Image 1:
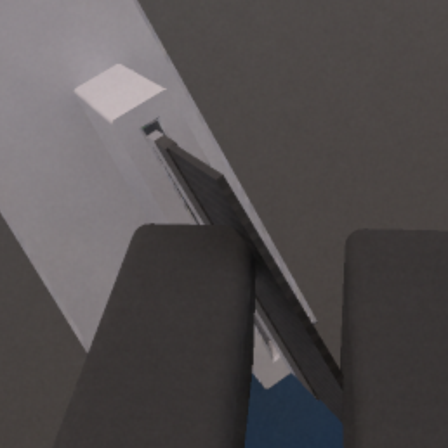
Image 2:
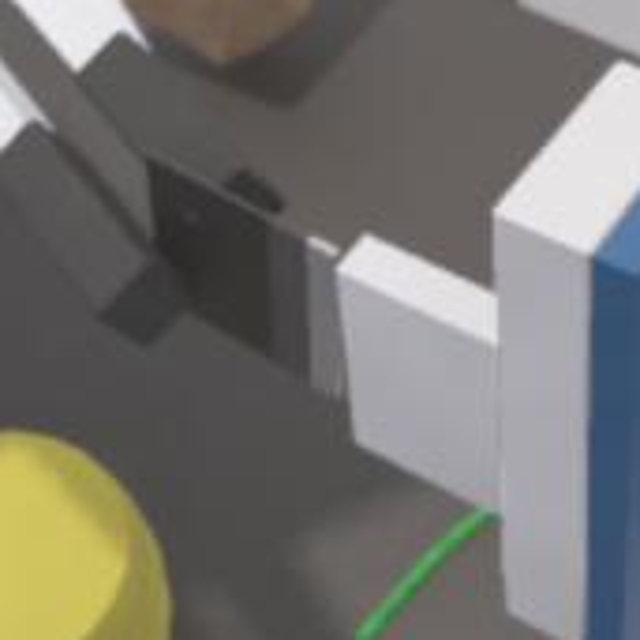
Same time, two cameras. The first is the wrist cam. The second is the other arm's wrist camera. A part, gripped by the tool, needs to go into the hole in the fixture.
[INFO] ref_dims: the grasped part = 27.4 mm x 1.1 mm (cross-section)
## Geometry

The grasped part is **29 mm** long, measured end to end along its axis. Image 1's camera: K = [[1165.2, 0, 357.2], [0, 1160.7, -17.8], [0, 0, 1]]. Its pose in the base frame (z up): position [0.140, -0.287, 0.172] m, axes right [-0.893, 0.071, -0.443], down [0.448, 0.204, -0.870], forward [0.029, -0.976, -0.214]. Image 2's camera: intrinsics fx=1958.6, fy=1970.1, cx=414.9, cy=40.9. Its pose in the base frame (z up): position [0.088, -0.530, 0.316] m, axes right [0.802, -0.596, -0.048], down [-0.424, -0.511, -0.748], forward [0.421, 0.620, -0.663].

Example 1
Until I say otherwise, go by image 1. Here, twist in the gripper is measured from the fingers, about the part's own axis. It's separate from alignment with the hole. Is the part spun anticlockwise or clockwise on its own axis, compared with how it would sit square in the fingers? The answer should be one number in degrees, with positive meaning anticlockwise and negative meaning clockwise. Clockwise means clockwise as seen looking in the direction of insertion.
32.6
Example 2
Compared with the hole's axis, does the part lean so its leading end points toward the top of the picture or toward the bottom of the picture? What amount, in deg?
Down, 3.0°
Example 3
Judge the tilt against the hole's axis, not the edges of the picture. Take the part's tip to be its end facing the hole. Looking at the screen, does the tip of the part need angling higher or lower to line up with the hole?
Higher
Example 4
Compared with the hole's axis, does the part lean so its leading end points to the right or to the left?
Right
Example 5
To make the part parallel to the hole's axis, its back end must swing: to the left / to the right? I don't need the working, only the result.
Right
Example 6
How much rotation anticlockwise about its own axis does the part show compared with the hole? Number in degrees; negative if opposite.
1.0
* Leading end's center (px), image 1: (223,251)
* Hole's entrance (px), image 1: (217,242)
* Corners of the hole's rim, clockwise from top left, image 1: (143,129), (157,120), (288,348), (274,358)
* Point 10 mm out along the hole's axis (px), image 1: (245,268)
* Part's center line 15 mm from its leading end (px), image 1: (262,287)
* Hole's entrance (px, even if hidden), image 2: (361,342)
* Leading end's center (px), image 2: (338,327)
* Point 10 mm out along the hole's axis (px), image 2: (295,310)
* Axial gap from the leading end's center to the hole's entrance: 4 mm
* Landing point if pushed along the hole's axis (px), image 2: (362,339)
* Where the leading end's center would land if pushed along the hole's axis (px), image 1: (213,242)
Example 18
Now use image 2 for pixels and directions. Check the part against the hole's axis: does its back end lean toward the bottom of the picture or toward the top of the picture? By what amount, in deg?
Up, 2.5°
